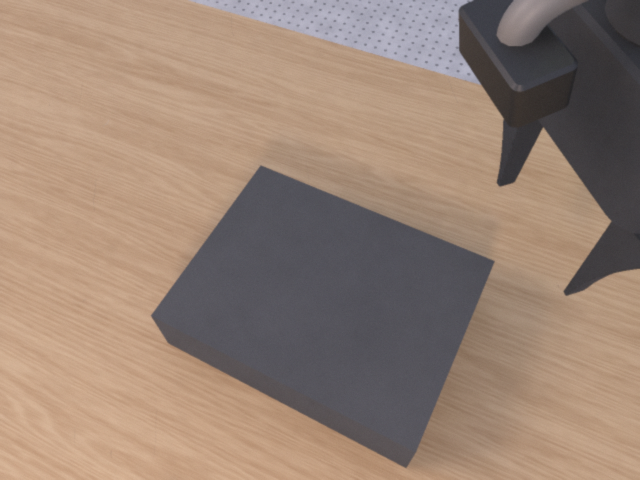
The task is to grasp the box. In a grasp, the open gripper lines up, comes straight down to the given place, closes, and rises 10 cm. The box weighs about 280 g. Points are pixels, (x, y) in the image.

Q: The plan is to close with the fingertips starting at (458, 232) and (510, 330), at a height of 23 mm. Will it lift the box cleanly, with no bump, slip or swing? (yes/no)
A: no
